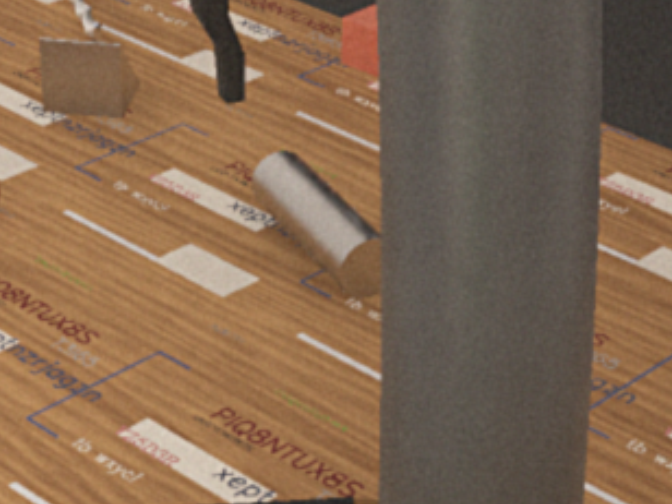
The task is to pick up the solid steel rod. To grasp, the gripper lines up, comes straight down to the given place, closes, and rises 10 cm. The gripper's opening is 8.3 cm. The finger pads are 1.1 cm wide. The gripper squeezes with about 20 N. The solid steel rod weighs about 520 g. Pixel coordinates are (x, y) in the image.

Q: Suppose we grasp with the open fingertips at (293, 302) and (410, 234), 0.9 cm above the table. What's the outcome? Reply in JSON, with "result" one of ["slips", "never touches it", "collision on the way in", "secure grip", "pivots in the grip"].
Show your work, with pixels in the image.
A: Way in: clear.
The fingers overlap it by 2.1 cm from their tips.
Width at the pads: 3.7 cm
Once gripped, the pads press on it about 20° from head-on.
Weight: about 520 g
Center of mass: (322, 222), 3.4 cm horizontally from the middle of where it's gripped
That's more twist than the pads can resist.
Answer: {"result": "pivots in the grip"}
